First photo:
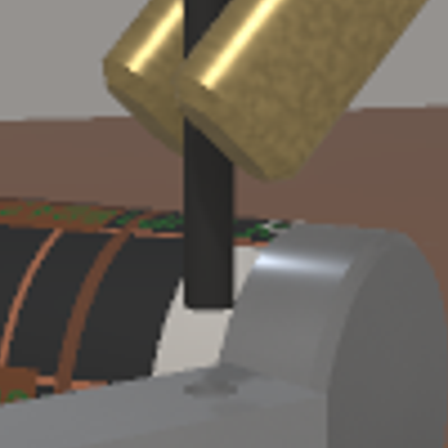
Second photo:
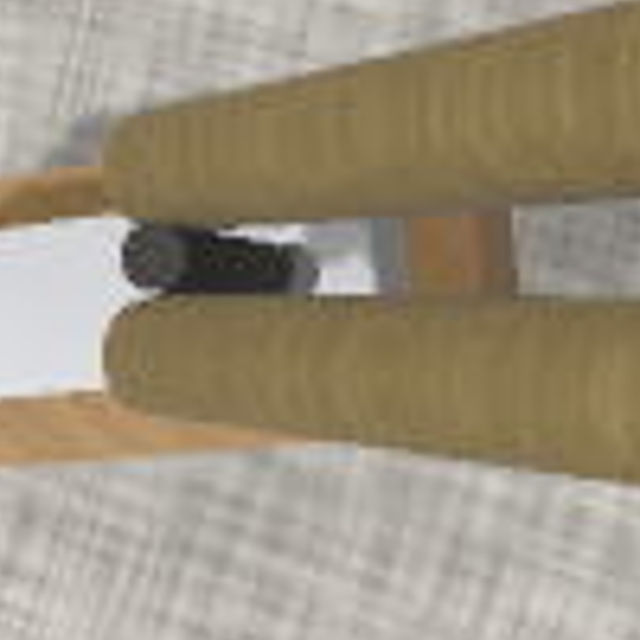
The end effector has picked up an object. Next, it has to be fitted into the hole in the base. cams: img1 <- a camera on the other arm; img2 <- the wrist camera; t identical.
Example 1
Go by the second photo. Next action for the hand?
It's lined up and straight, so push it straight in.
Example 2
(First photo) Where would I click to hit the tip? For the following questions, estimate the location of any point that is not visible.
(208, 305)
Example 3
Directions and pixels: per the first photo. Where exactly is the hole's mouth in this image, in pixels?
(210, 389)
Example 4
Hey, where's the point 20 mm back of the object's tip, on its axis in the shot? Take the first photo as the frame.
(208, 120)
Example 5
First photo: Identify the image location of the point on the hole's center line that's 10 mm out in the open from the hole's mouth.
(210, 299)
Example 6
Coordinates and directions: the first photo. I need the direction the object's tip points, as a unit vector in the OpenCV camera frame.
[0.00, 0.98, 0.18]
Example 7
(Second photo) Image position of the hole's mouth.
(290, 273)
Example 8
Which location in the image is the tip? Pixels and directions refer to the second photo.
(266, 270)
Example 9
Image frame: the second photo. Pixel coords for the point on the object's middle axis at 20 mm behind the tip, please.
(209, 263)
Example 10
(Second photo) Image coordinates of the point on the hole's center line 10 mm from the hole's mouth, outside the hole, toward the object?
(266, 270)
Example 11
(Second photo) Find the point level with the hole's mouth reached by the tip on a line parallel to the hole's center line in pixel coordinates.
(289, 273)
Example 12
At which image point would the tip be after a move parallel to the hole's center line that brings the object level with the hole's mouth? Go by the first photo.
(208, 389)
